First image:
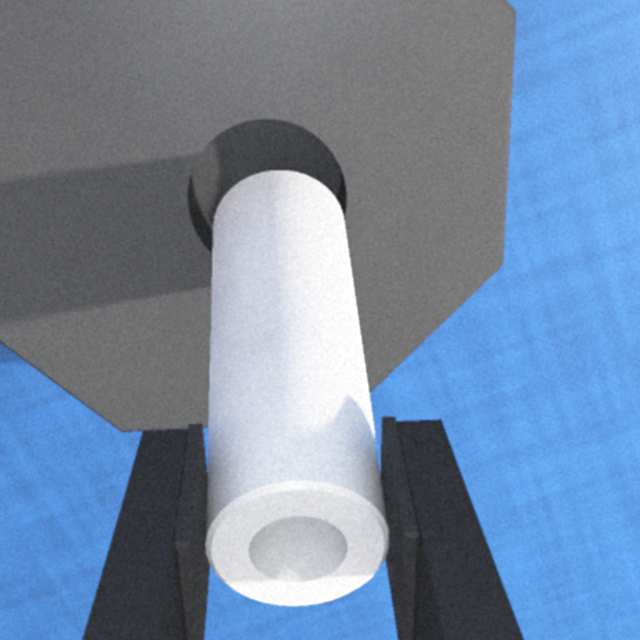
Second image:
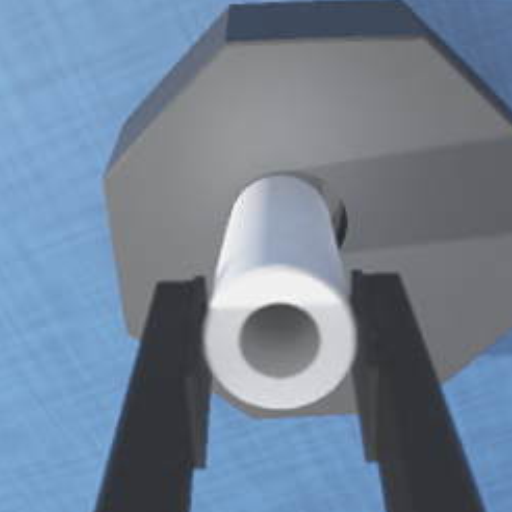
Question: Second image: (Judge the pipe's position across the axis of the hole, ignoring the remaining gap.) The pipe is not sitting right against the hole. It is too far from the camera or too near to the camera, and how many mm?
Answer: Too near to the camera, by 3.6 mm.
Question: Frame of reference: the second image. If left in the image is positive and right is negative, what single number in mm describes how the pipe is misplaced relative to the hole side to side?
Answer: +1.8 mm
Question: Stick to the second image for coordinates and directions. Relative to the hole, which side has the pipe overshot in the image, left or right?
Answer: Left
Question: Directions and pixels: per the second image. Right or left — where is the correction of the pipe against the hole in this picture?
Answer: Right
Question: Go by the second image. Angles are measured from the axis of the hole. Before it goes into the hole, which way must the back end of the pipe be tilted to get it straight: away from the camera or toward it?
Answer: The back end must be tilted 14.0° away from the camera.
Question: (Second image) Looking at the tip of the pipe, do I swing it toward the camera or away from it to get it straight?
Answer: Toward
